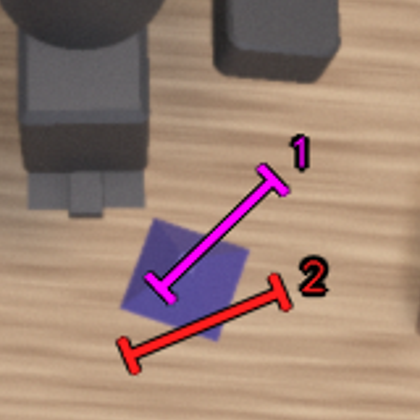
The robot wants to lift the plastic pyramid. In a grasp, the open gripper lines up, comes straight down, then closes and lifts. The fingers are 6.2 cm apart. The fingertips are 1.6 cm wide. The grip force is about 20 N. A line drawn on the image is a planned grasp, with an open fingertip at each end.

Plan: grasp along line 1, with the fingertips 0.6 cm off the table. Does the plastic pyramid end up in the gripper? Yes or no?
No
